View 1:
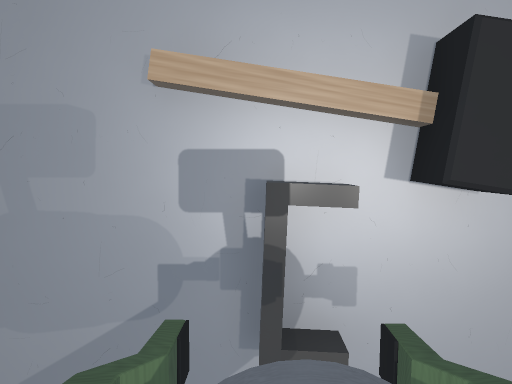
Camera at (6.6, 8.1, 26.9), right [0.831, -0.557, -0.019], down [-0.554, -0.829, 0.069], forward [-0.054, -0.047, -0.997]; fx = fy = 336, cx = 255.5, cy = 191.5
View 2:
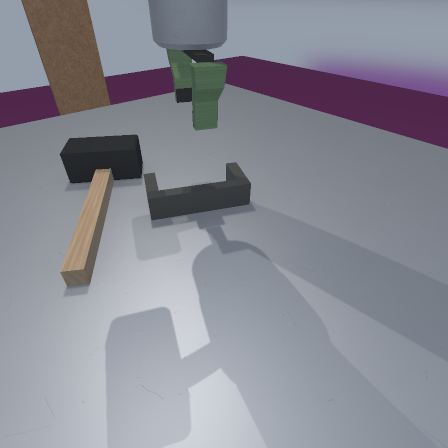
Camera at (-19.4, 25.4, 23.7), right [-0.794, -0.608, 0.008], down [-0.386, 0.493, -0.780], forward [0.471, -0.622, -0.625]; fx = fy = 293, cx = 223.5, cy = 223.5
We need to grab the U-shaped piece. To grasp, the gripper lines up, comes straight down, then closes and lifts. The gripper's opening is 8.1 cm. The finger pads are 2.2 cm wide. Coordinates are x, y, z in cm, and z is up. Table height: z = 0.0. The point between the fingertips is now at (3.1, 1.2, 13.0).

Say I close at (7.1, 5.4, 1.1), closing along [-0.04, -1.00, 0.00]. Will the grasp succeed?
Yes
